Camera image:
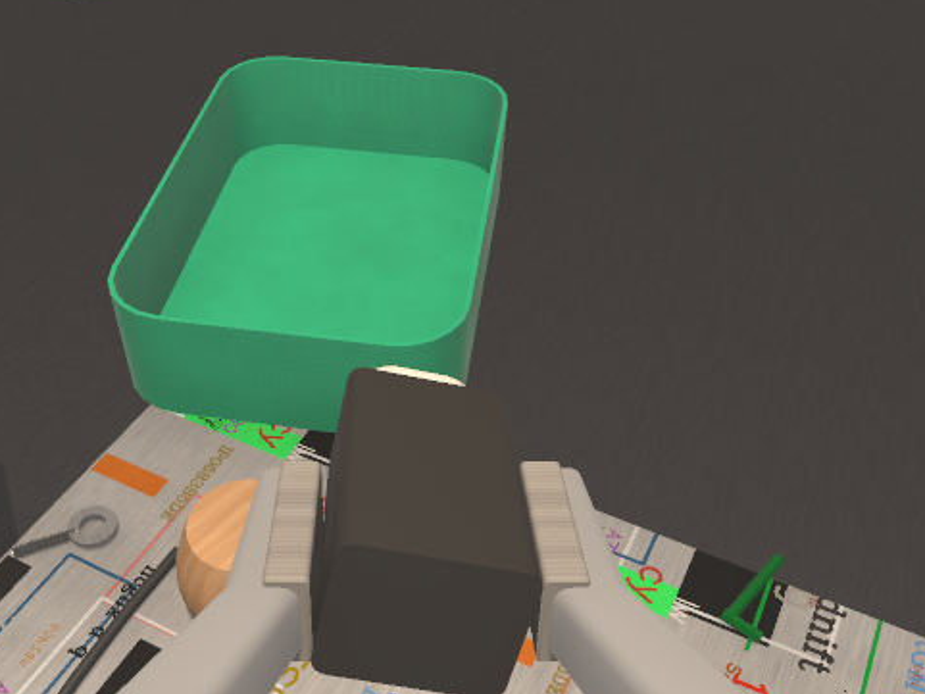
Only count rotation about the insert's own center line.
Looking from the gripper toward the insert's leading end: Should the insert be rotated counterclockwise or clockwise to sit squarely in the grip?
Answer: Counterclockwise
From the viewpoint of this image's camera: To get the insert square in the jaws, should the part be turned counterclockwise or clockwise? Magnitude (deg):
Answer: Counterclockwise, 12°
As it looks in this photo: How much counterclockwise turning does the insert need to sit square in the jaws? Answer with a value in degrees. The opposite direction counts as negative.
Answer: 12
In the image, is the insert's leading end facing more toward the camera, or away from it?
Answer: Away
